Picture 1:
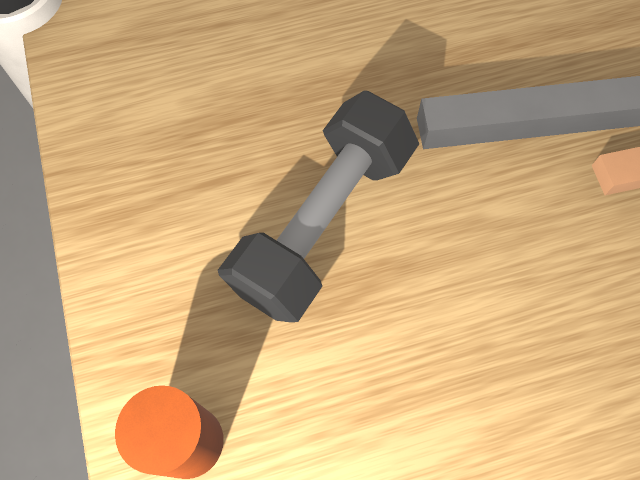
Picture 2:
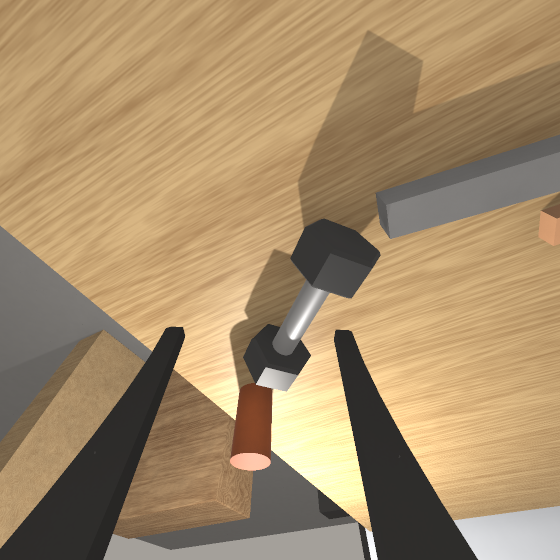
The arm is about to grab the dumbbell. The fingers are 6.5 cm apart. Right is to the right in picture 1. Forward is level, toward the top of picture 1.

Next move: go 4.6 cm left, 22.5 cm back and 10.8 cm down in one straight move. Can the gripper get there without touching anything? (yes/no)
yes
